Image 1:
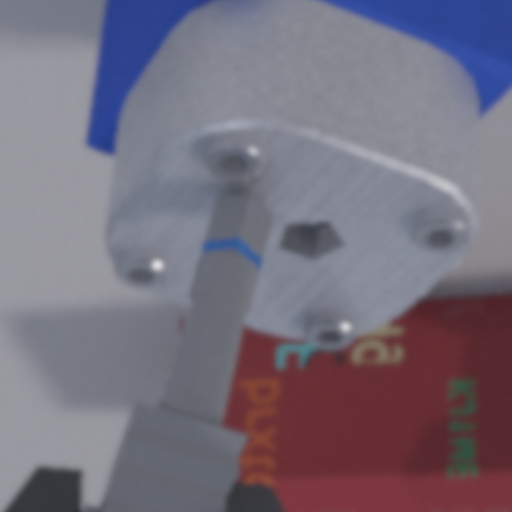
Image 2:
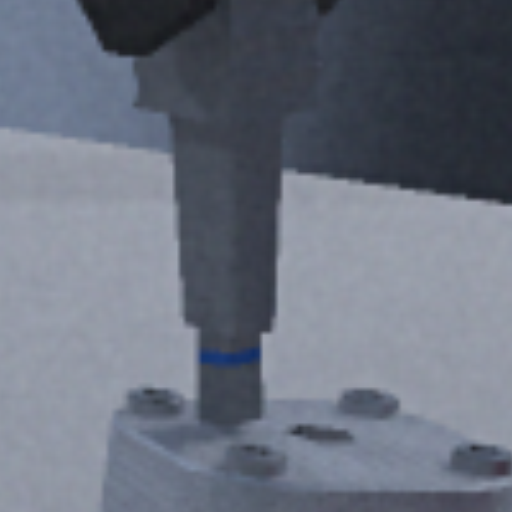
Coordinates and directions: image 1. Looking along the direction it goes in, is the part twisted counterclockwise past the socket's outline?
Yes.
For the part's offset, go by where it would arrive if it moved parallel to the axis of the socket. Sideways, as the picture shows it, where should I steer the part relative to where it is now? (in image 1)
Further right
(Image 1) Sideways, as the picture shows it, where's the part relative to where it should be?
Too far left
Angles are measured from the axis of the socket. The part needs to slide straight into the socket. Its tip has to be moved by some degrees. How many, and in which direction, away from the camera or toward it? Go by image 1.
4 degrees, toward the camera.
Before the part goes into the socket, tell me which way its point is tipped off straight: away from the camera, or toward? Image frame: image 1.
Away
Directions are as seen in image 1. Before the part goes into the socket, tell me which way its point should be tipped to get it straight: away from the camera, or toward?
Toward
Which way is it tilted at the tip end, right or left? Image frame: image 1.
right
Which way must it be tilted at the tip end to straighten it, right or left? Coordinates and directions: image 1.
left
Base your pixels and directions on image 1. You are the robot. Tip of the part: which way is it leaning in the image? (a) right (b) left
a
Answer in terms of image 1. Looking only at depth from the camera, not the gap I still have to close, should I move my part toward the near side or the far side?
Toward the far side.
